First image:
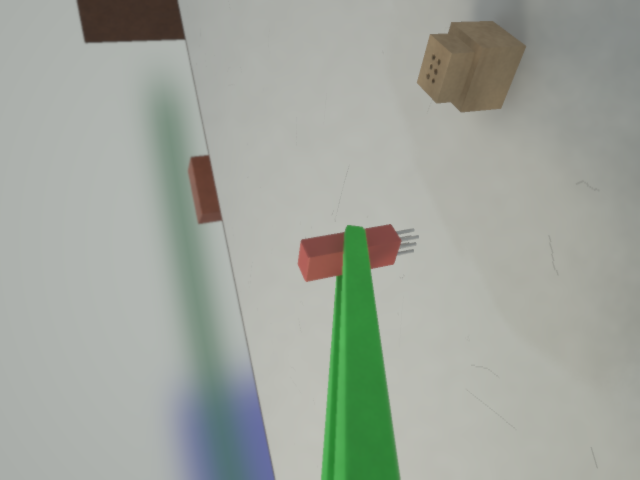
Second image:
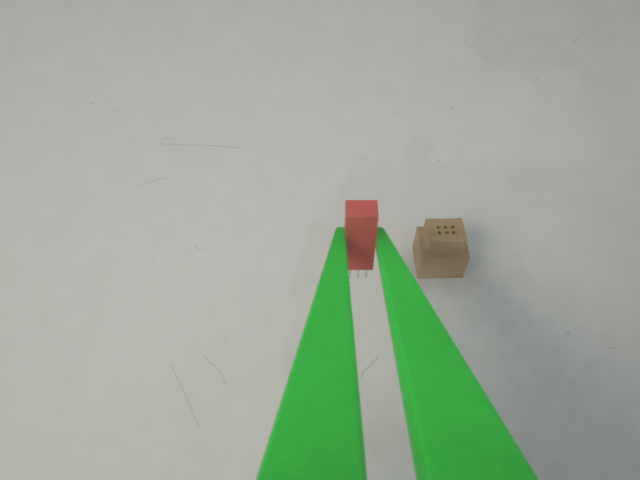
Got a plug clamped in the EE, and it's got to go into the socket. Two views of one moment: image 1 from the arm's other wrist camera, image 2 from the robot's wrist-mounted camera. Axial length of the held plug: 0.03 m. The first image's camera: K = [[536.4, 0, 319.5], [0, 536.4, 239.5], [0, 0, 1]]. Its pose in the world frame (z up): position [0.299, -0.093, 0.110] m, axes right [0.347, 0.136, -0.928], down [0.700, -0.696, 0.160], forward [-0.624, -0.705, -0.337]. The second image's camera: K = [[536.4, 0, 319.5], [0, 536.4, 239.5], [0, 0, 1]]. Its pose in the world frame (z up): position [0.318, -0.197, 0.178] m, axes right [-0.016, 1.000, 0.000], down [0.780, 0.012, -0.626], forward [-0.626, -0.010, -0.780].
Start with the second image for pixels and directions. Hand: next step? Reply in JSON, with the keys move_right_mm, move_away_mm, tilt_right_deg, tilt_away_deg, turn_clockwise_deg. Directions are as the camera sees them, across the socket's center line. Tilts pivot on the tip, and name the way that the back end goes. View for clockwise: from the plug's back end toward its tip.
{"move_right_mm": 25.7, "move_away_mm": 33.3, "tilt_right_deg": 1, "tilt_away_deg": 0, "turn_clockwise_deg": -1}
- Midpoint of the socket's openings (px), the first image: (433, 69)
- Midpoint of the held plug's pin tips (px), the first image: (413, 240)
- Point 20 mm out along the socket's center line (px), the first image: (361, 73)
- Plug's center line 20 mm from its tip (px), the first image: (341, 253)
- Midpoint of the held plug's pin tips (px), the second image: (357, 273)
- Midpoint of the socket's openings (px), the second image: (446, 229)
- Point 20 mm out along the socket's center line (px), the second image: (457, 190)
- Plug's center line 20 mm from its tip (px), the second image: (360, 231)
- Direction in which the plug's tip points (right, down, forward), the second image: [0.01, 0.63, 0.77]
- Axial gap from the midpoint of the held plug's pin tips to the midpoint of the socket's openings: 10 mm
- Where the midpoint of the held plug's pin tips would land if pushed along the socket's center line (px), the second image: (355, 290)
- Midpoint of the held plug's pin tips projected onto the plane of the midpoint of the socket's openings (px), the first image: (445, 234)
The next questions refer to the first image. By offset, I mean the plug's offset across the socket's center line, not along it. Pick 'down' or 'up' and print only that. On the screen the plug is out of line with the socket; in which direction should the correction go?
up
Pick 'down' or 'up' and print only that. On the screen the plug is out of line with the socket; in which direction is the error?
down
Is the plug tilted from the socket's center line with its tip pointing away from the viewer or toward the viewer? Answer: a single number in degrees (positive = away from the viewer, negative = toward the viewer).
-1
